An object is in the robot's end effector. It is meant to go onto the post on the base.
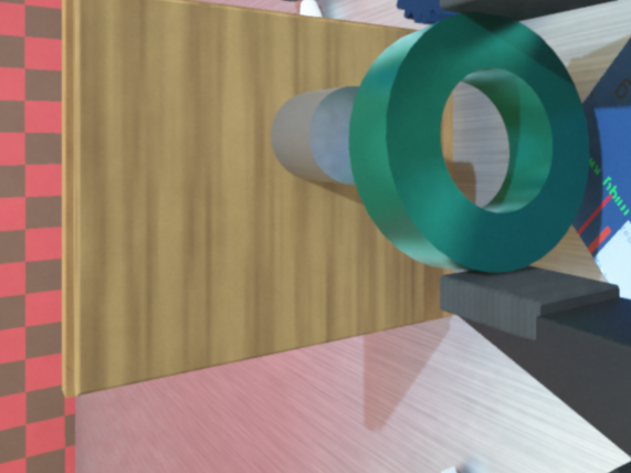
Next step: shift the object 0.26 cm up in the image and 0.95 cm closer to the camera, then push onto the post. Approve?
No. Swing the object's back end 6° down in the image, pivoting on its leading end. Then make that move, and push it straight on.
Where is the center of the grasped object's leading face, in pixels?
[458, 146]
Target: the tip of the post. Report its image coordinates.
[356, 135]
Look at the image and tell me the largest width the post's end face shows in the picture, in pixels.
98 px
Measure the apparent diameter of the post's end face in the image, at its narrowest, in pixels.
89 px
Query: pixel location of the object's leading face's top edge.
[450, 29]
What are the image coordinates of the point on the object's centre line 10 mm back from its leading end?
[489, 141]
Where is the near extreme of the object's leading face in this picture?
[348, 148]
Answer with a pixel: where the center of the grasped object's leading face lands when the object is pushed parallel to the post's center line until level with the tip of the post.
[393, 146]
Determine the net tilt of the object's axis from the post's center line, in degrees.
6°
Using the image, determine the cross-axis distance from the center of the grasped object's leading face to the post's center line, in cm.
0.99 cm
